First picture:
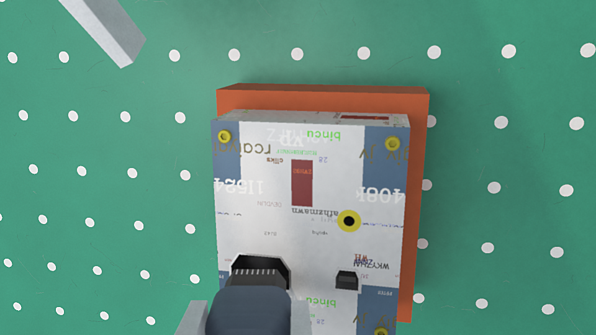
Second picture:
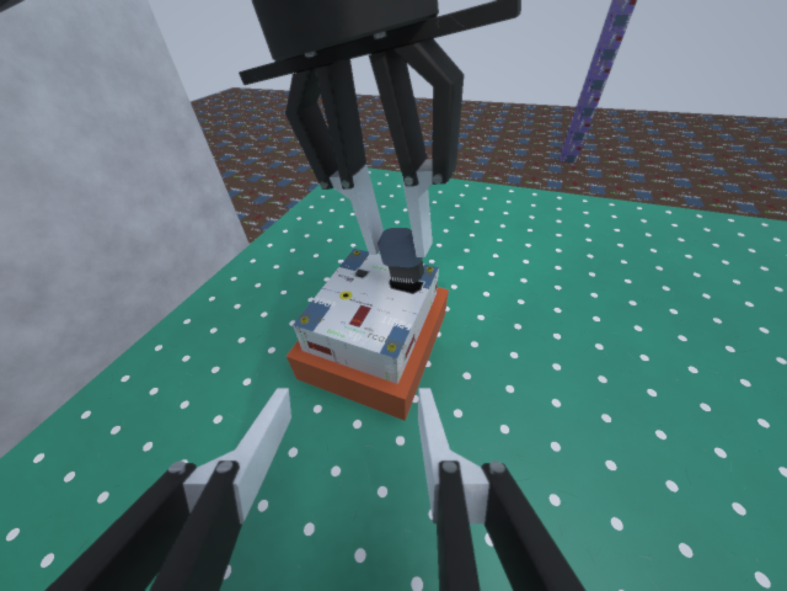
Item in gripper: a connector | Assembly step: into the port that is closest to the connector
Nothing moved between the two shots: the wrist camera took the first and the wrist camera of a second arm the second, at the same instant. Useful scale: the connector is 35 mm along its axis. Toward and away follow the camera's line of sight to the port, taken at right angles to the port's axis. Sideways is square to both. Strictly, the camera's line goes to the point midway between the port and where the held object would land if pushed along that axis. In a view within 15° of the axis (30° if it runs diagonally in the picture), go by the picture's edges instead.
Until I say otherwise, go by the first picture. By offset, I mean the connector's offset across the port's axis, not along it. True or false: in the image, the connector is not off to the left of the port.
True
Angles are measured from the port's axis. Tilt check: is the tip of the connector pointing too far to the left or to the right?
left
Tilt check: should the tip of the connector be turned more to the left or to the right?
right
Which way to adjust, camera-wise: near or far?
Near.
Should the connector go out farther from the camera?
No
